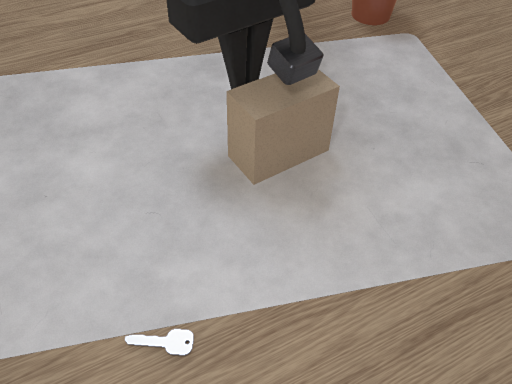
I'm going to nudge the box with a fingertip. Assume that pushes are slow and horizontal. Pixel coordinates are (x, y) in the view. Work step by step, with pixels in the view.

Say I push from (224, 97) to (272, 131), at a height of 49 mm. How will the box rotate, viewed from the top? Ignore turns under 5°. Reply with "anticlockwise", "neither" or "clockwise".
Center of mass: (281, 122)
Looking along the push, its line passes 22 mm right of the center of mass.
Pushing on the right turns it counterclockwise.
Answer: anticlockwise
